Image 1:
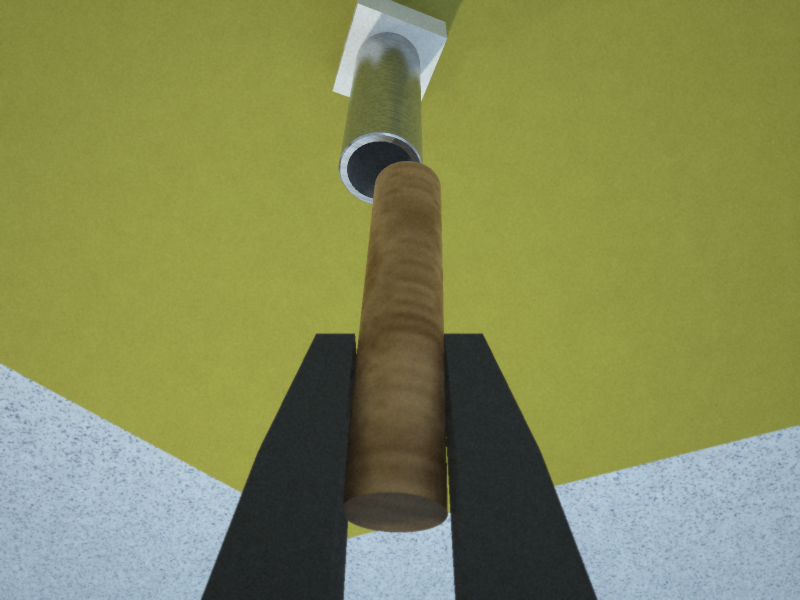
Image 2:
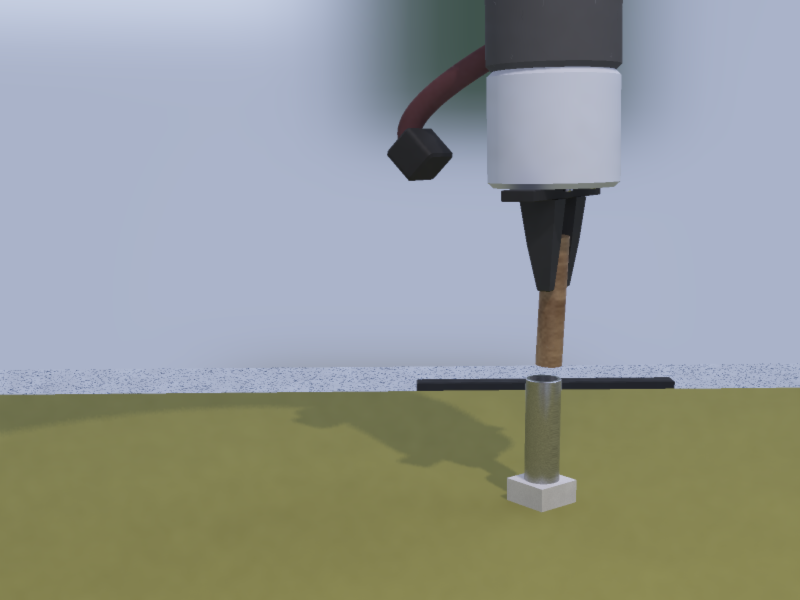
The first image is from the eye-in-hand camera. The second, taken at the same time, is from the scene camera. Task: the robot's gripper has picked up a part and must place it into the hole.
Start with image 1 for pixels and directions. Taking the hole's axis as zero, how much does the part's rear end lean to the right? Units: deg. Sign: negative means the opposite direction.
-1
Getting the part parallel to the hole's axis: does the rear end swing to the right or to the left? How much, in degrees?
1 deg right
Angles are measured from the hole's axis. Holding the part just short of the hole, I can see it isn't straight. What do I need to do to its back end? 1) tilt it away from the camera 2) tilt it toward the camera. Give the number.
2
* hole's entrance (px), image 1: (380, 171)
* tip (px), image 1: (407, 189)
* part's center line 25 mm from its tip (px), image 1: (404, 268)
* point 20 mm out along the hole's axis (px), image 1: (377, 225)
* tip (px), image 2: (548, 364)
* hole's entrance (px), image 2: (543, 378)
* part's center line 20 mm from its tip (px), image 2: (550, 329)
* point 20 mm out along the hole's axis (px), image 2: (544, 343)
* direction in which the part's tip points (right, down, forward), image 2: [-0.03, 0.98, 0.20]
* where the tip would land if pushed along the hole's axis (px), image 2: (548, 376)
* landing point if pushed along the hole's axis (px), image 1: (407, 172)
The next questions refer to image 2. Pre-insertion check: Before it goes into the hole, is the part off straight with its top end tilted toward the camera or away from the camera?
Its top end is tilted 2° toward the camera.
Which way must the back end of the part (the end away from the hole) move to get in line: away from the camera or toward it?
Away from the camera
